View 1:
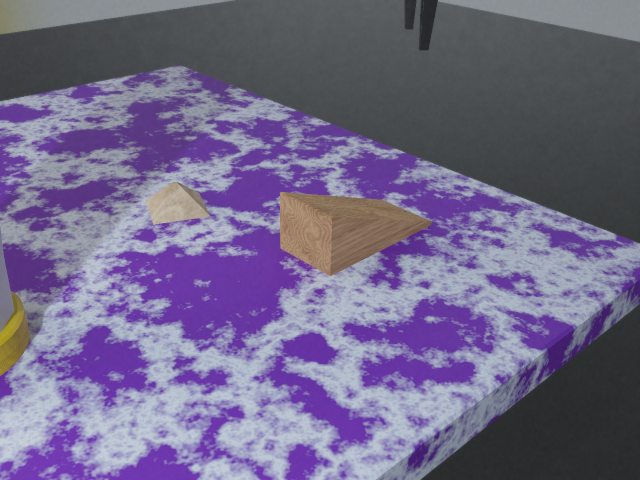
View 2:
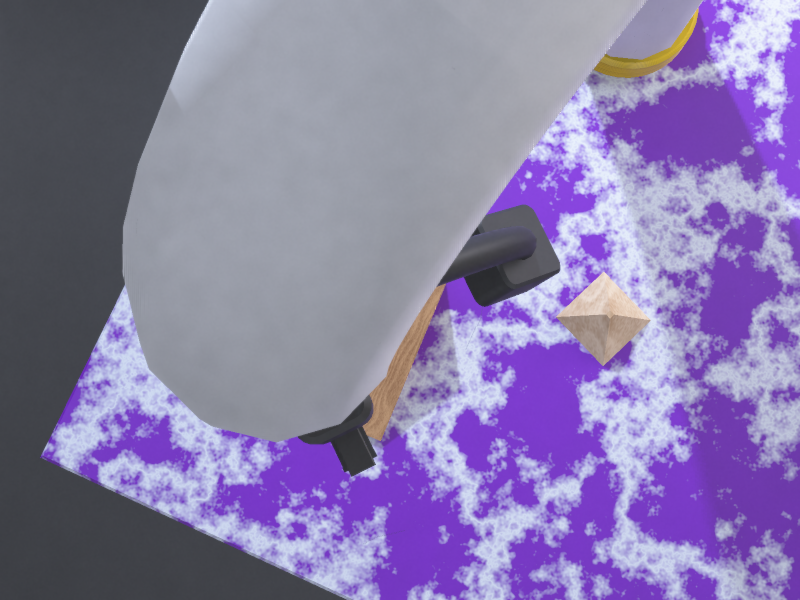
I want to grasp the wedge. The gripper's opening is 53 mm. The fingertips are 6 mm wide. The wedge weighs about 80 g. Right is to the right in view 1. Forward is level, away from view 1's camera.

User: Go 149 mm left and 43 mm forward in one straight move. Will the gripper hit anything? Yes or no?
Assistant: No
